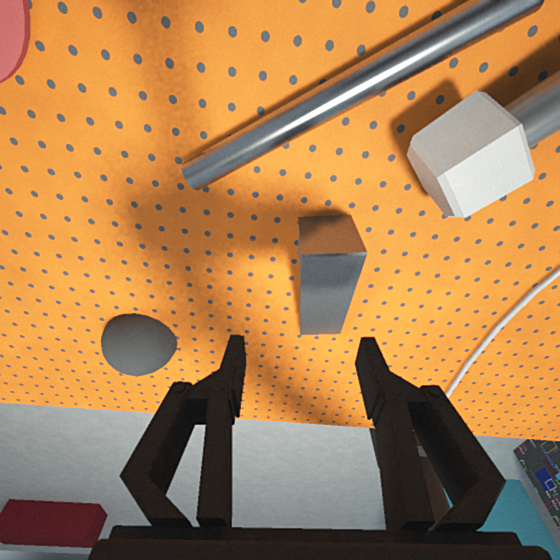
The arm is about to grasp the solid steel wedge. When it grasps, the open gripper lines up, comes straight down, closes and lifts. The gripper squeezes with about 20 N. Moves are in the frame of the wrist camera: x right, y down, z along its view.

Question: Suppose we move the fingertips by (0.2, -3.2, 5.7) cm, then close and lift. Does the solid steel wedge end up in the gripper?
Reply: No.

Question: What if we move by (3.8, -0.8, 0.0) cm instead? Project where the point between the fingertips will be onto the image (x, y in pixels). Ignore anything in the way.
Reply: (377, 332)

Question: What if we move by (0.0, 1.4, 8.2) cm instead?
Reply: (293, 342)

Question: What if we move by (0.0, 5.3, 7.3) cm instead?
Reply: (294, 397)

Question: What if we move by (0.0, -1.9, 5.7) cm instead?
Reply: (295, 302)
